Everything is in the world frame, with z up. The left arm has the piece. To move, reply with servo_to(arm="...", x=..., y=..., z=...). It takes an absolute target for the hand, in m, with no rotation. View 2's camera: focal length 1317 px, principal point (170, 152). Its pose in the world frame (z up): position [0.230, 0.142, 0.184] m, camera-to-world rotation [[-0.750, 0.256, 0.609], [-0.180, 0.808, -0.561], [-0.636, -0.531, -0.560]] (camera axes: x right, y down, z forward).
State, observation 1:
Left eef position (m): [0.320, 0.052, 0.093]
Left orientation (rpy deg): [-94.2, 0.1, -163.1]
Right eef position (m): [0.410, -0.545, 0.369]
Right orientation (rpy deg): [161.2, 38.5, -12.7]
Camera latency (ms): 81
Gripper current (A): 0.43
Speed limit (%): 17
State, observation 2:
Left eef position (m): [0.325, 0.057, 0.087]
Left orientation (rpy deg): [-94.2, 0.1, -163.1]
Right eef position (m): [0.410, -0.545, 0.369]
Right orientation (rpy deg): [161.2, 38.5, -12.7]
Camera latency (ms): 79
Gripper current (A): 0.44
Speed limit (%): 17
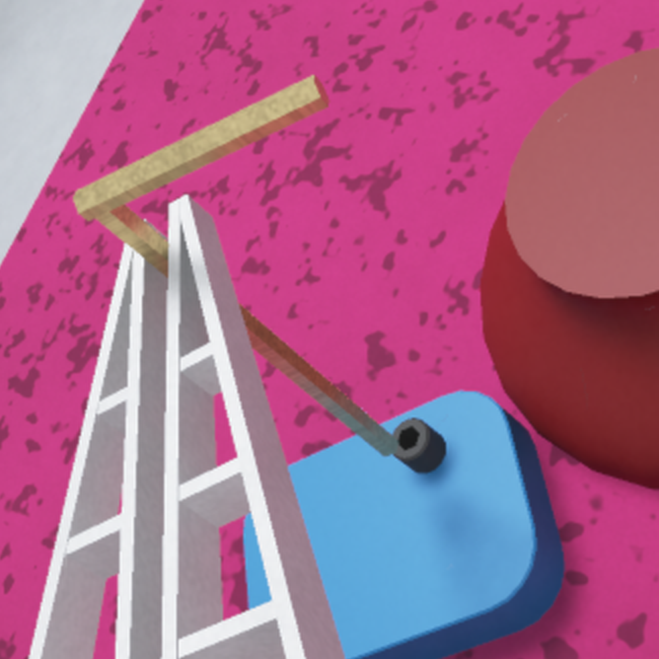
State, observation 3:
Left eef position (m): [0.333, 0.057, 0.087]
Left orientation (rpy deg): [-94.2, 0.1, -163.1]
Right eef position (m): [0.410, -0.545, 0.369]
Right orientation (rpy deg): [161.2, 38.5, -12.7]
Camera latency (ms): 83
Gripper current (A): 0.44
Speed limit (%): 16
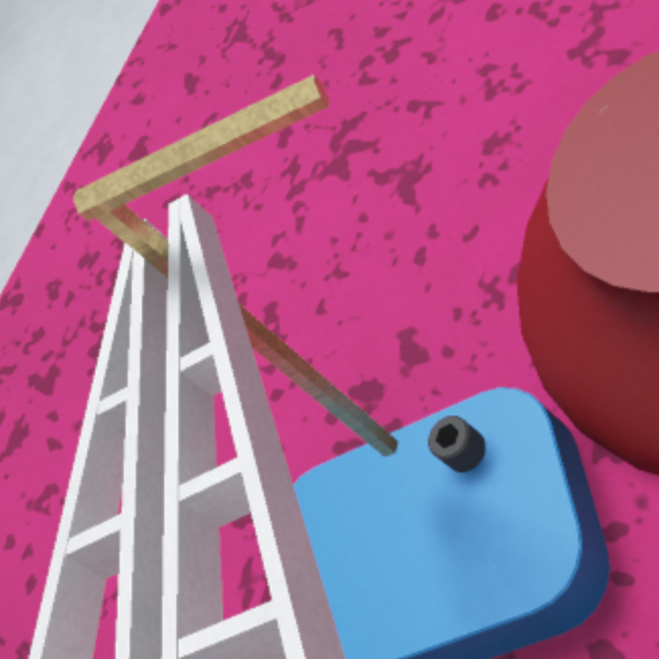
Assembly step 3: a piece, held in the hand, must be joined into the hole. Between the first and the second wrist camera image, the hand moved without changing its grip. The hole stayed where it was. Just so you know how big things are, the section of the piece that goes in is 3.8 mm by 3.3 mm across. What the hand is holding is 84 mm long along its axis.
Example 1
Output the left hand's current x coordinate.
0.333 m
